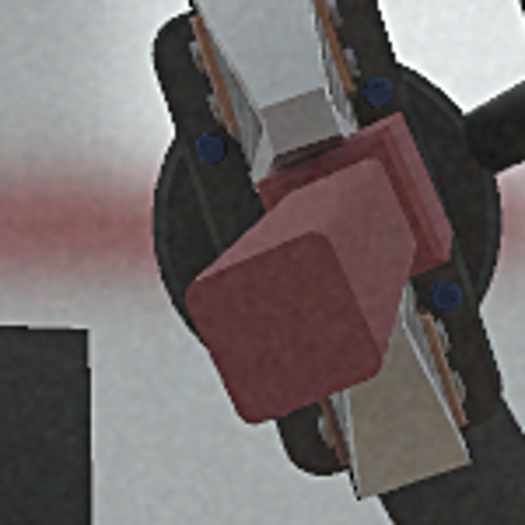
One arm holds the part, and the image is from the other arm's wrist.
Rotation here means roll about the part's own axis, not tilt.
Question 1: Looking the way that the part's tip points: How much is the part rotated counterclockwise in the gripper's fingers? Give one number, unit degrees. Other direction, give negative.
-4.8
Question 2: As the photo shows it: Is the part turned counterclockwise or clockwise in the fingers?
counterclockwise
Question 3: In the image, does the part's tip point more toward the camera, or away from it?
toward
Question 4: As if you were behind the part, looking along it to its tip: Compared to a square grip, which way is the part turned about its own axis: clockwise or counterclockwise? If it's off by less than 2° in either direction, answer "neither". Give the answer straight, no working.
clockwise
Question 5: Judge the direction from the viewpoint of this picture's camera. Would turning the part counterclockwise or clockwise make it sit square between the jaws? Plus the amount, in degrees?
clockwise, 4.8°
